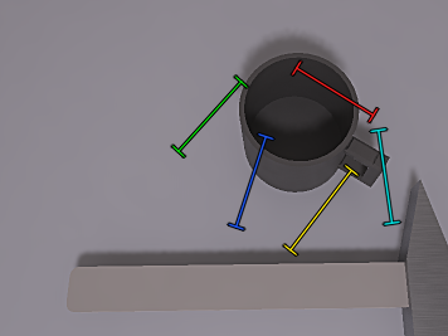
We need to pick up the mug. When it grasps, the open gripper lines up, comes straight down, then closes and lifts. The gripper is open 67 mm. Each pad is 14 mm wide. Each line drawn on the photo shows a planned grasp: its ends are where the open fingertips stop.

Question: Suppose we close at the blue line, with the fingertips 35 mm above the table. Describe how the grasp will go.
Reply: It's held firmly, and lifts cleanly.
